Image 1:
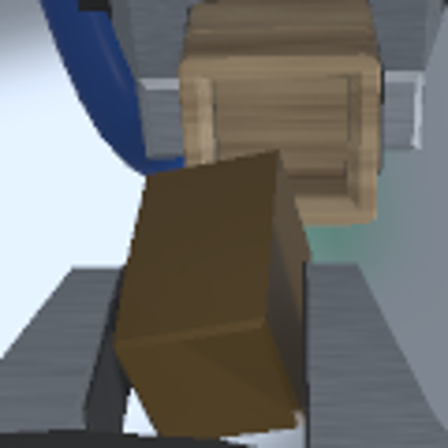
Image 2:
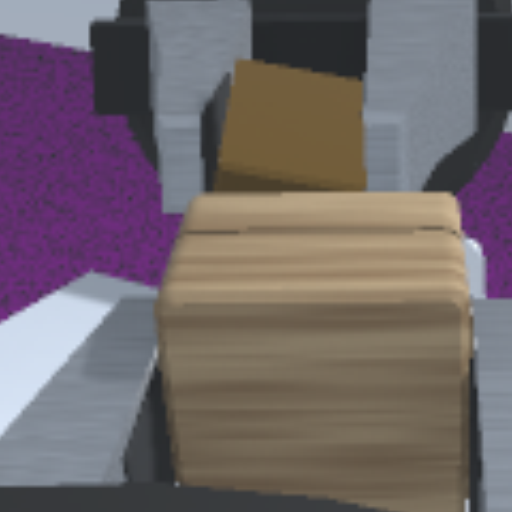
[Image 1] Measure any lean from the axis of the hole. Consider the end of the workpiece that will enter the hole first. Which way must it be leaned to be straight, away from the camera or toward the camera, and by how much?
Away from the camera, 5°

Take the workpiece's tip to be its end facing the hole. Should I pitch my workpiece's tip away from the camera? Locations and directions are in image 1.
Yes.

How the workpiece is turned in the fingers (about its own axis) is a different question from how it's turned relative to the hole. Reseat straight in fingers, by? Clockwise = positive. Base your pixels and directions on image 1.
+13°

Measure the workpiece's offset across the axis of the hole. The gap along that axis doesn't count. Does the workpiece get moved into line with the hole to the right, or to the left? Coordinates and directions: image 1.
right

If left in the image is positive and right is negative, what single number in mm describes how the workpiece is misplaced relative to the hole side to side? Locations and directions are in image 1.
+7 mm

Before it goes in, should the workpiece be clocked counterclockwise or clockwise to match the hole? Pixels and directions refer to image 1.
clockwise

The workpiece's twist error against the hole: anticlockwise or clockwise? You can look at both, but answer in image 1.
The twist error is anticlockwise.

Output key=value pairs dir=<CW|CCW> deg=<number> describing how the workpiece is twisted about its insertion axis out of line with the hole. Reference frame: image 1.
dir=CCW deg=13

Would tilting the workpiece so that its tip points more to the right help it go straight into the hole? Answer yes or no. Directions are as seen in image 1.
no

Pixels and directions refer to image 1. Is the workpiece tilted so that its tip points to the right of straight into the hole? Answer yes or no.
yes

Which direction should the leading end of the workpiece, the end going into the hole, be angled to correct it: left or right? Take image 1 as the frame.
left
